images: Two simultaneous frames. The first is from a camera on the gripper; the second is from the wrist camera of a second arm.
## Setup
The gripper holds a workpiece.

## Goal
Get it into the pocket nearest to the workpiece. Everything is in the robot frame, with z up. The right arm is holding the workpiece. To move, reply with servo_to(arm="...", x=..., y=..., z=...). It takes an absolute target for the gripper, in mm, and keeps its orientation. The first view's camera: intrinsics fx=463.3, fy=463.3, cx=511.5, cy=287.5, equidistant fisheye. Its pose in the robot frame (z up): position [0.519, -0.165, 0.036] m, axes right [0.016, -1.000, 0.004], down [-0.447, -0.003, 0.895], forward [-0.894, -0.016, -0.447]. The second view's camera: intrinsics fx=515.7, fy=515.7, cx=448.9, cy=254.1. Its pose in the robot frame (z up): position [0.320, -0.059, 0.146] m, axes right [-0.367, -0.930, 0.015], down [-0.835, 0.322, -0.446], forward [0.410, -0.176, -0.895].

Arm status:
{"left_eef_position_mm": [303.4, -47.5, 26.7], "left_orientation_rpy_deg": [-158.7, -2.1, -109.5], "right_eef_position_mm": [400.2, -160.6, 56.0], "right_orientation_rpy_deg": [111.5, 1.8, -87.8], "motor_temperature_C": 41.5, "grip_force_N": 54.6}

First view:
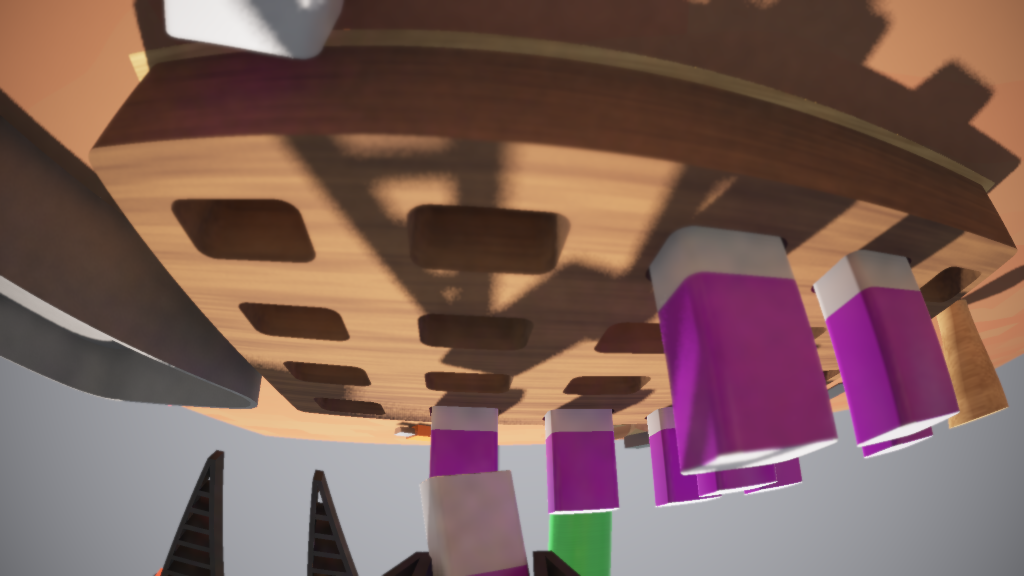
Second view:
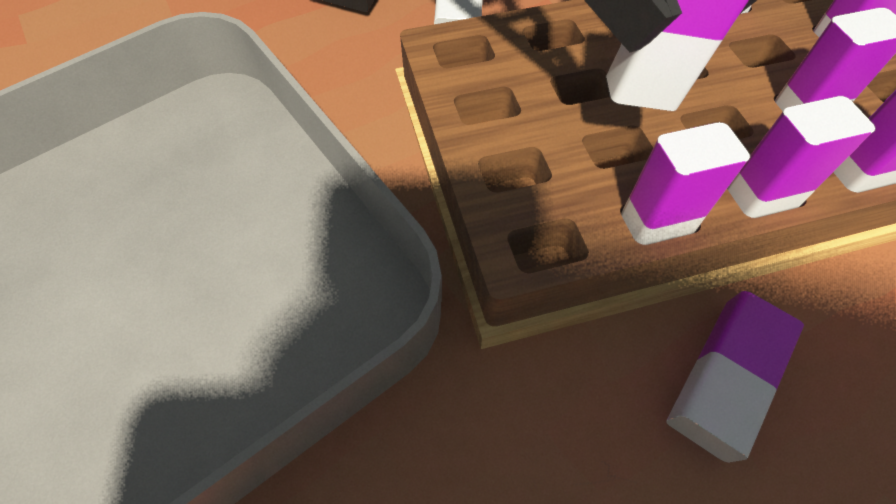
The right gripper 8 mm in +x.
servo_to(arm="right", x=408.2, y=-160.6, z=56.0)
